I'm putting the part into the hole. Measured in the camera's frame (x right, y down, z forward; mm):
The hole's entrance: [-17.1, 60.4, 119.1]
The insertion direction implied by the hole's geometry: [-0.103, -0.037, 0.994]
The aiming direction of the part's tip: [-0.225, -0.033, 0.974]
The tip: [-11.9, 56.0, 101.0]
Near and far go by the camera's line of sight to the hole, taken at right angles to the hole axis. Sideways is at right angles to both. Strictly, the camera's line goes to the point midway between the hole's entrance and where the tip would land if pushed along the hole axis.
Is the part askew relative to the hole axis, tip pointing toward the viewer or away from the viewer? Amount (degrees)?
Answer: away, 1°
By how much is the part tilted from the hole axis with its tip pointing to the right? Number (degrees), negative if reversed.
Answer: -7
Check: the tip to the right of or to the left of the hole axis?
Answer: right
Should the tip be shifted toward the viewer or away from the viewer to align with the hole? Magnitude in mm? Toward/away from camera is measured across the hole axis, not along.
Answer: away, 5.2 mm
